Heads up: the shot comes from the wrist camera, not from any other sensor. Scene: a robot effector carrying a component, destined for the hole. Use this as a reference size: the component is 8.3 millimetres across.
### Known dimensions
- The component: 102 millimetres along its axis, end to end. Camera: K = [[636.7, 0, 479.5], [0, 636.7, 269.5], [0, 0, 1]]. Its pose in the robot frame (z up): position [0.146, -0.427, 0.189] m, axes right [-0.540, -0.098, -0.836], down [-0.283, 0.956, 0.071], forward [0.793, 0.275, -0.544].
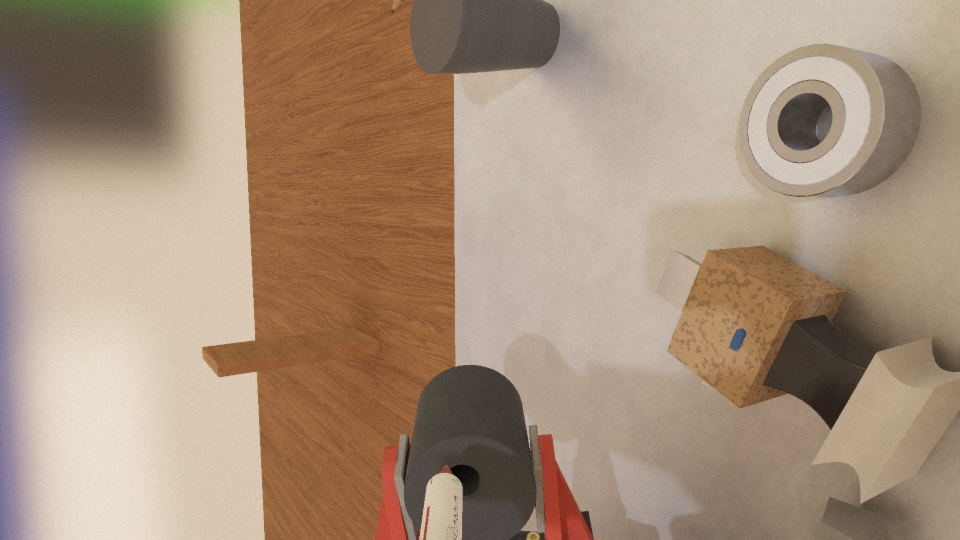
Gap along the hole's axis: 12 mm
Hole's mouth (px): (462, 482)
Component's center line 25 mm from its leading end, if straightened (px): (442, 535)
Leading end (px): (446, 466)
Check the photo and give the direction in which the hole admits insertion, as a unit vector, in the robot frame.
[0.85, 0.00, -0.53]
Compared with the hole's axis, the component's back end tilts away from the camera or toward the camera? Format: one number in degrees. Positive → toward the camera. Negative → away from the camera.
9
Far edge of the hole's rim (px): (461, 498)
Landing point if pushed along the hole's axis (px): (447, 440)
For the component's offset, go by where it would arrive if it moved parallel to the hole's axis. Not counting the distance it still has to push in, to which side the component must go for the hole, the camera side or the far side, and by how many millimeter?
To the far side, 13 mm.
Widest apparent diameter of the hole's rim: 37 px
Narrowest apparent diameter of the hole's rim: 32 px
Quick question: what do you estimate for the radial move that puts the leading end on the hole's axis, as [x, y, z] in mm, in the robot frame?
[-2.6, 12.3, -4.2]
